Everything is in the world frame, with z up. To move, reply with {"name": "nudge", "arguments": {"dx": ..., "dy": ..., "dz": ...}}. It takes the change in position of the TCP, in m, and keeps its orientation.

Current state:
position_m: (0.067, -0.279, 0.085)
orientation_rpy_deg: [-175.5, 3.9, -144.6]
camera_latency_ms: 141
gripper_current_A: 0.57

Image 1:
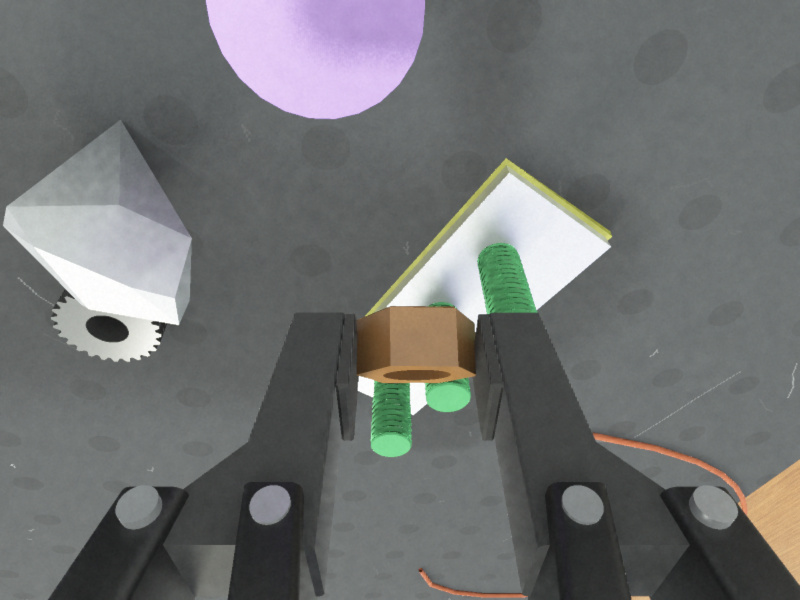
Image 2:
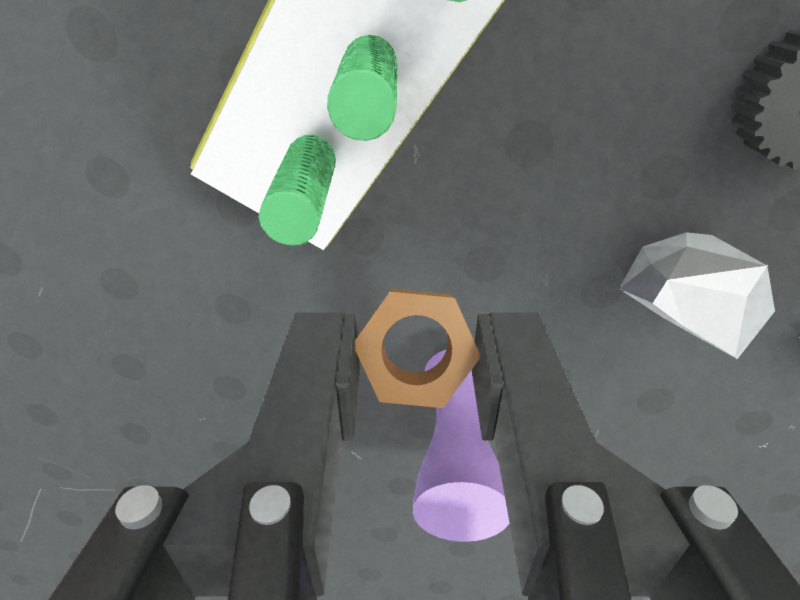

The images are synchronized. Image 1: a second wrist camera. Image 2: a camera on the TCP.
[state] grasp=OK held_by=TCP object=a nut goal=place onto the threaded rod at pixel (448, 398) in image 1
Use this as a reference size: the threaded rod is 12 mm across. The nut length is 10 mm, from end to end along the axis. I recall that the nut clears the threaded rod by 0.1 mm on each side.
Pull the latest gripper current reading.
0.57 A
